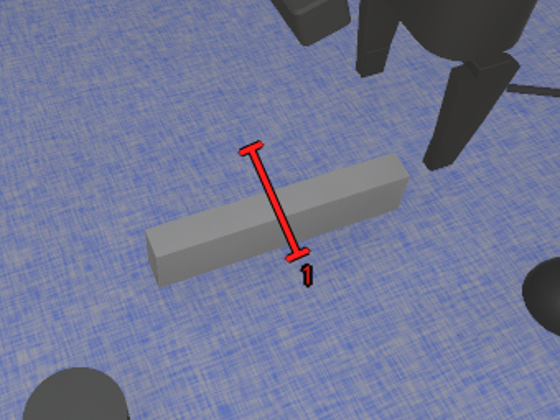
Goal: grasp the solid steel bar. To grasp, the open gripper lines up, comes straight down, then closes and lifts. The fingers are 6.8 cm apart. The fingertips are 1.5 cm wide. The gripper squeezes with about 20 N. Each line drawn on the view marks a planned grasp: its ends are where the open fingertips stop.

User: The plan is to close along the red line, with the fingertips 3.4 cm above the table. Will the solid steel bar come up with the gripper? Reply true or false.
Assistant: false
